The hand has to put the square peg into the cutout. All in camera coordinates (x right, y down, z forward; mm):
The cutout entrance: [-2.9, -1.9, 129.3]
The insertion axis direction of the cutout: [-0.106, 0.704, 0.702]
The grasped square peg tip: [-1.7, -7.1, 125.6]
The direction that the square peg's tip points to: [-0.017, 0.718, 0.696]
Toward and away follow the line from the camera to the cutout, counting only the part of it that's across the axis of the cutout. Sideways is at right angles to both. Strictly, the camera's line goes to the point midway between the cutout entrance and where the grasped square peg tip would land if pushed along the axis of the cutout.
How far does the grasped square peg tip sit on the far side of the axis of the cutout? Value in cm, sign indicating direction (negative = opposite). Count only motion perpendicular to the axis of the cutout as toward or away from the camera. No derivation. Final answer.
0.11

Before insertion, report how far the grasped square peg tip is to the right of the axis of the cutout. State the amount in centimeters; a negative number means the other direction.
0.04

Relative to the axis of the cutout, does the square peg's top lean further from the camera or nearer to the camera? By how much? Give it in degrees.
0 deg

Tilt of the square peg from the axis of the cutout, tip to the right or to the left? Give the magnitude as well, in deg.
right, 5 deg
